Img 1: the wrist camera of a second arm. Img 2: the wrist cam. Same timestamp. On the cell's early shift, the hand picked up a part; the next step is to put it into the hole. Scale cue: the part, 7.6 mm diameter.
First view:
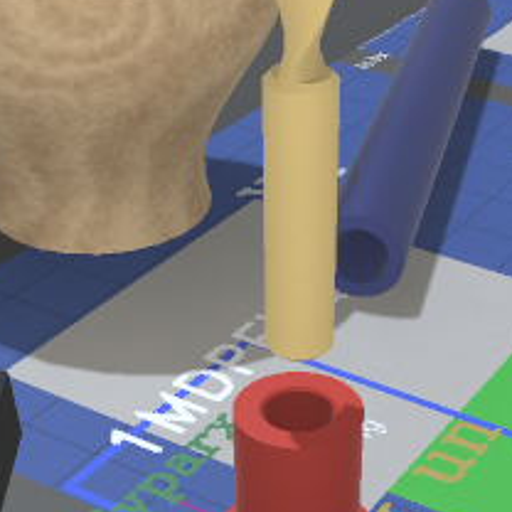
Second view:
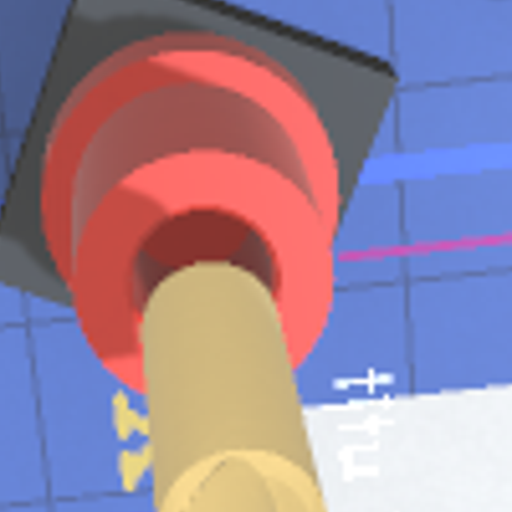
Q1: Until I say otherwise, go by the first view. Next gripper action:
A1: It's lined up and straight, so push it straight in.
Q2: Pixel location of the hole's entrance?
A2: [298, 408]
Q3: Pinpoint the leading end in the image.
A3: [299, 346]
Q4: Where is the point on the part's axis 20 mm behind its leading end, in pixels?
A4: [300, 182]
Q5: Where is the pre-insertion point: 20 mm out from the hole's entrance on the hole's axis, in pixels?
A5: [299, 255]
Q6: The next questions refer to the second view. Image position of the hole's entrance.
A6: [203, 282]
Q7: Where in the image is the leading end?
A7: [210, 326]
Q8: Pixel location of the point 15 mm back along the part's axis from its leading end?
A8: [224, 414]
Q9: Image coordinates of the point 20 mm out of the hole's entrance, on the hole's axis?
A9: [220, 390]
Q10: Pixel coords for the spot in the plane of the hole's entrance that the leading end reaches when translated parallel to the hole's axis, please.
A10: [203, 283]
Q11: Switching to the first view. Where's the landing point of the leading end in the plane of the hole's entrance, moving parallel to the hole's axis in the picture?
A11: [298, 408]
